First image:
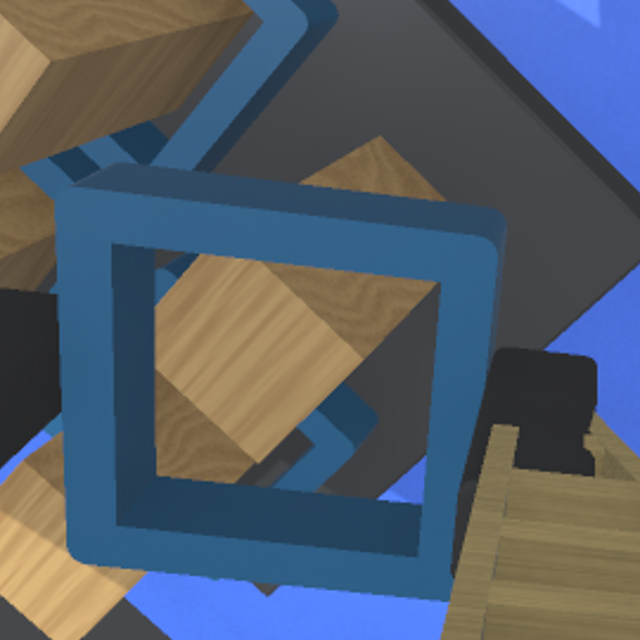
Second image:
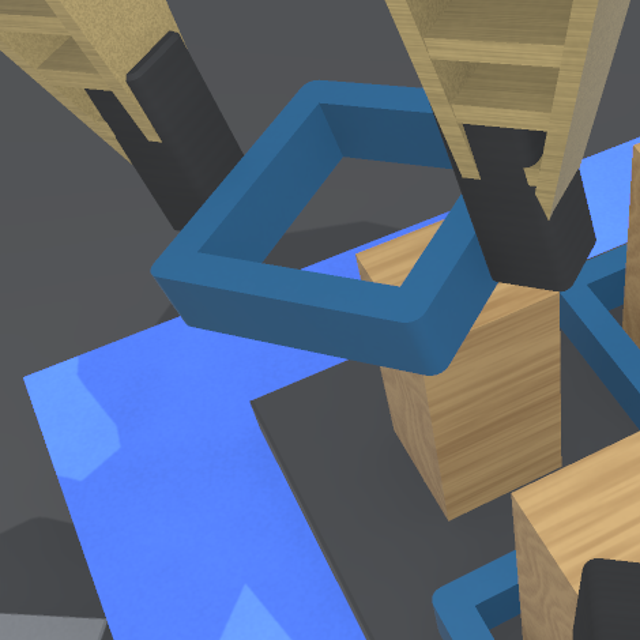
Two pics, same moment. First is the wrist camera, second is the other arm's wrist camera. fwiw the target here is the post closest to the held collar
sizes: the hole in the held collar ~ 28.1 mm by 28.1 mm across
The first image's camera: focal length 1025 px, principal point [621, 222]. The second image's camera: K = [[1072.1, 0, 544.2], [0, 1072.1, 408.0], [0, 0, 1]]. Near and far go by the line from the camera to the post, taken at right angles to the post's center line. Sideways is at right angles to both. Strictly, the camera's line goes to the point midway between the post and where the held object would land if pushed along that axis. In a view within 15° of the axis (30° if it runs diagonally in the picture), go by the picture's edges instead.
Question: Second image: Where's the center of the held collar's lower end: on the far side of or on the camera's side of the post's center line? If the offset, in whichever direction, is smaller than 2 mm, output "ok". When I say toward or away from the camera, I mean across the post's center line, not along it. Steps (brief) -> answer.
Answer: The second image: leading end at [380, 240], post at [455, 272]
The first image: leading end at [300, 366], post at [242, 350]
Let g be the gap along the axis, d the offset away from the second image's camera, and s the offset to the right in the second image
s ≈ -8.7 mm
In the second image it looks 5.0 mm out along the axis: 0.71 g + 0.71 d + 0.03 s = 5.0
In the first image it looks 4.8 mm across the axis (down is positive): 0.97 d - 0.23 s = 4.8
Solving: g = 4.5 mm, d = 2.9 mm
Answer: Far side

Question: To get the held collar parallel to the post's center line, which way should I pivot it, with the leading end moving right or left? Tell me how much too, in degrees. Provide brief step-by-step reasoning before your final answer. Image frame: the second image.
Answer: Leading end at [380, 240]
10 mm back along its center line: [351, 177]
If it were straight, that would be at [367, 177]
The difference has a component of 16.2 px left
At about 8.65 px/mm, that's 16.2 / 8.65 = 1.9 mm
Its tail end leans asin(1.9 / 10) = 11° that way, so its leading end points right
Answer: 11° left

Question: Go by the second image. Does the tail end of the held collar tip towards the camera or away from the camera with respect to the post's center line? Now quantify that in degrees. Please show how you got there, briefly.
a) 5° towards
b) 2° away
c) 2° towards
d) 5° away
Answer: If it were straight, the held collar would be seen about 47° from end-on
It's seen about 52° from end-on
Its tail end leans 52 - 47 = 5° away from the camera, so its leading end points towards the camera
Answer: d
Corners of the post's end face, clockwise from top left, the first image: [224, 226], [364, 359], [258, 463], [125, 340]
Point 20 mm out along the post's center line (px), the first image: [118, 450]
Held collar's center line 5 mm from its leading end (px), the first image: [285, 389]
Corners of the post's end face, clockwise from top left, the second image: [355, 254], [487, 202], [559, 292], [419, 352]
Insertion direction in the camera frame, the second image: [0.02, 0.61, 0.80]
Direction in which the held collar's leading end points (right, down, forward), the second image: [0.21, 0.62, 0.76]
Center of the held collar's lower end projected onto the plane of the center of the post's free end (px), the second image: [385, 266]
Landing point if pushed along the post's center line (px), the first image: [321, 346]
